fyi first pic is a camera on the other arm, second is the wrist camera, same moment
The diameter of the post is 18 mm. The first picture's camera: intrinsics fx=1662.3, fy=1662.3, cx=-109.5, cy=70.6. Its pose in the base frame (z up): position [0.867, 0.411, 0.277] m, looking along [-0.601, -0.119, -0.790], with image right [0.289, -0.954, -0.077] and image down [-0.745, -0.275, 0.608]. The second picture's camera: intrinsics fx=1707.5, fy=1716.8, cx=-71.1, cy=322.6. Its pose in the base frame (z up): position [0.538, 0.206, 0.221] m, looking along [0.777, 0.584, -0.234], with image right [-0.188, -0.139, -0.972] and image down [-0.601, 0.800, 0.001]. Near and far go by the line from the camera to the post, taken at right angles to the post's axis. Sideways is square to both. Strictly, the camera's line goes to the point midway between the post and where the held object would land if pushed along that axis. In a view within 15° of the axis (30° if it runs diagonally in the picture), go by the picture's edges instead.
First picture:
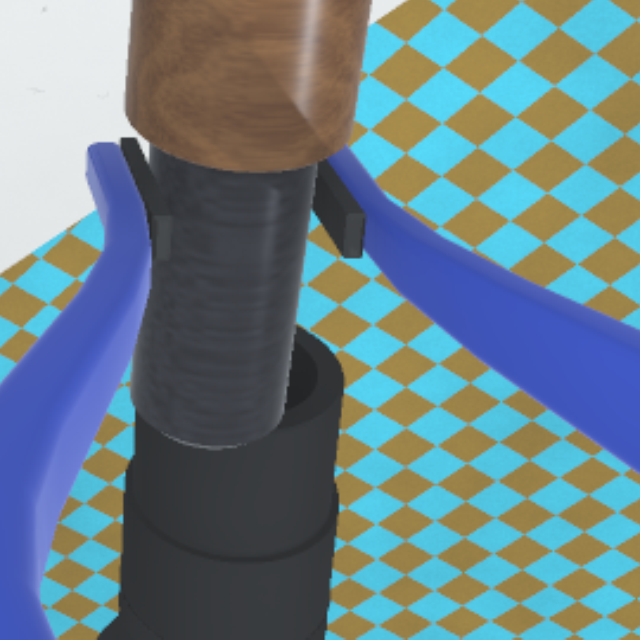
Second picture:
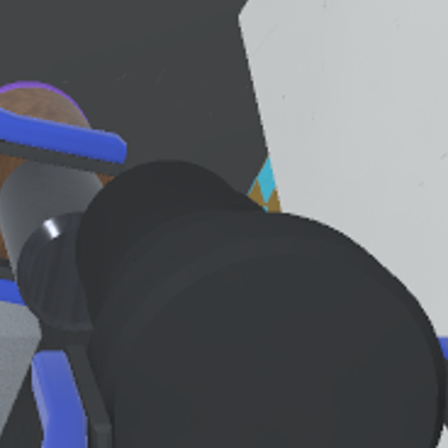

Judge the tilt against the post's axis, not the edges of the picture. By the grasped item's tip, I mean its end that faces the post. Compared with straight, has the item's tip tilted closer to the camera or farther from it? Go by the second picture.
Farther from the camera.
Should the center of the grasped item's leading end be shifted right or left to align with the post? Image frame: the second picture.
Left
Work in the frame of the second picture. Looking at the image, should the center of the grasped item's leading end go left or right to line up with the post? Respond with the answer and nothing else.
Left
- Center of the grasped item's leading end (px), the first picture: (239, 367)
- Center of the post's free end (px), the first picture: (204, 410)
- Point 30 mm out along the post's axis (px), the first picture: (184, 598)
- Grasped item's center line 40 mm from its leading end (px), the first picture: (221, 606)
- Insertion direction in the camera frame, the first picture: [0.00, -0.89, -0.46]
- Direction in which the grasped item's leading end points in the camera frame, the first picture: [-0.03, -0.89, -0.45]
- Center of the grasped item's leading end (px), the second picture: (164, 248)
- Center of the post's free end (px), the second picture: (79, 276)
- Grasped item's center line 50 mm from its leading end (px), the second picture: (239, 358)
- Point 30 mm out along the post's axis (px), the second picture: (109, 347)
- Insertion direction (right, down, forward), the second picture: [-0.04, -0.33, 0.94]
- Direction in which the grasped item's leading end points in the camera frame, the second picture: [-0.04, -0.29, 0.96]
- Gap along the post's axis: 1.9 mm
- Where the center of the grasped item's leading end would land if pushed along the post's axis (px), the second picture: (161, 244)
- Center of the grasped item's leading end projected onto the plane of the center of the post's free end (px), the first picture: (241, 355)
